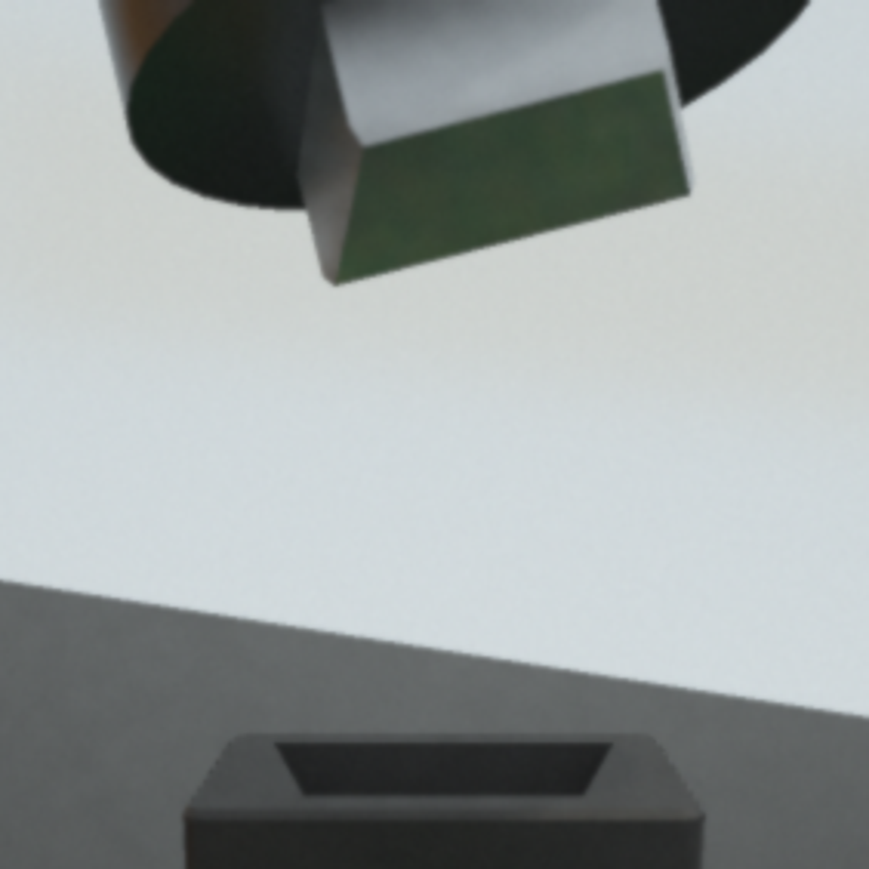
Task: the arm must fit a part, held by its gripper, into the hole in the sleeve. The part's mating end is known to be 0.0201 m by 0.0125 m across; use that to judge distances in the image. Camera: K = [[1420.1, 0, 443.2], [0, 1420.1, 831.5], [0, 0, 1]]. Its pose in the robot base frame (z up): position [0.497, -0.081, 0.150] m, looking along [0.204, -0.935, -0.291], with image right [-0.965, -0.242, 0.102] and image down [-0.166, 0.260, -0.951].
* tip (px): [512, 180]
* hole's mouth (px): [443, 767]
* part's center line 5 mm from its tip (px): [487, 84]
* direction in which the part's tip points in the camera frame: [0.24, 0.97, -0.09]
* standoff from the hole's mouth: 29.6 mm
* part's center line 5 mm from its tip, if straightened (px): [514, 64]
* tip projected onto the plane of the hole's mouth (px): [505, 779]

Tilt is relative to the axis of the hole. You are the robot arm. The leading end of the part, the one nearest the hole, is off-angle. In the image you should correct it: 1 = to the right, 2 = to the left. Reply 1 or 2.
2

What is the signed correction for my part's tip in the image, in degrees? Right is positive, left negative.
-14°

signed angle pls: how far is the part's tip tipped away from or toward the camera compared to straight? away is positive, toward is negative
-21°

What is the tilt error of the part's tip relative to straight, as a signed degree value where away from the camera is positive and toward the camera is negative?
-21°

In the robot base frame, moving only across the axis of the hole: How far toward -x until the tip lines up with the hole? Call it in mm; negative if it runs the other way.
-3.9

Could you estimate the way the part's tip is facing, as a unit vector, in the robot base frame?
[-0.41, 0.28, -0.87]

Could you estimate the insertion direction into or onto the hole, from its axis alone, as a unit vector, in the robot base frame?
[-0.10, -0.01, -0.99]

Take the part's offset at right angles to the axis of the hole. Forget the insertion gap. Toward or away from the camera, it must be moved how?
Away from the camera

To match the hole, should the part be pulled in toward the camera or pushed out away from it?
Pushed out
